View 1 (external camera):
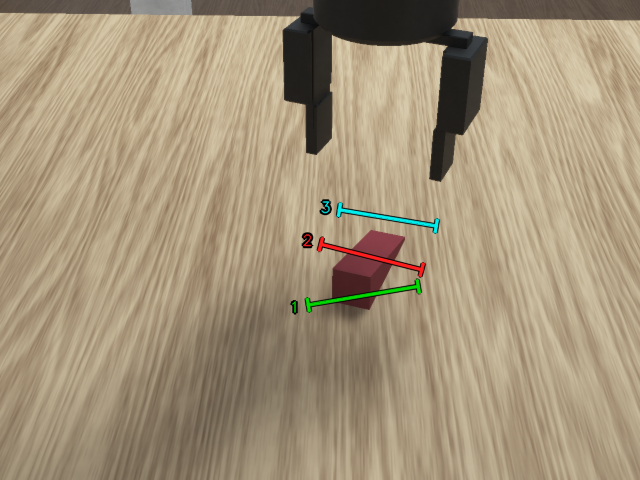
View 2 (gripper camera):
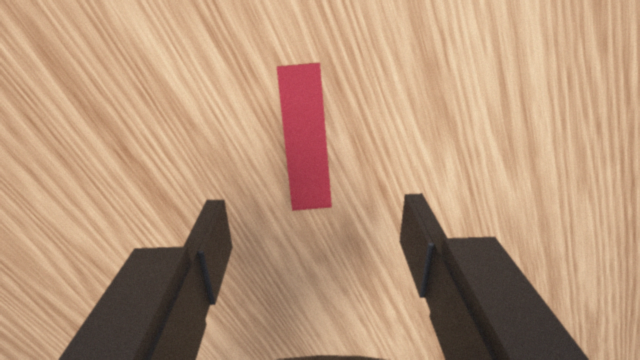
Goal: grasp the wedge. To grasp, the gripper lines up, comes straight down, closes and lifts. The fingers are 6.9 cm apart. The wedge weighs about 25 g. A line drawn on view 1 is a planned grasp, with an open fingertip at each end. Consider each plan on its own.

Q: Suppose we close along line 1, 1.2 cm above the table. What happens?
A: It slips out as the fingers close.

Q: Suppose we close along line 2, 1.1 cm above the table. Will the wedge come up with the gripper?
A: Yes

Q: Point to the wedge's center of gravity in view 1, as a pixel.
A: (365, 267)
